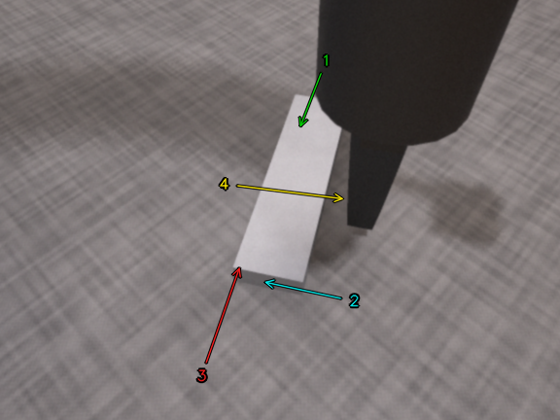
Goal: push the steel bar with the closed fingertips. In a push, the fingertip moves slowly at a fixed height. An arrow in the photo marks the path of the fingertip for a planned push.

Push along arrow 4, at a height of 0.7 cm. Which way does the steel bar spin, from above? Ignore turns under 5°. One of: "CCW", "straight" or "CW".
CCW
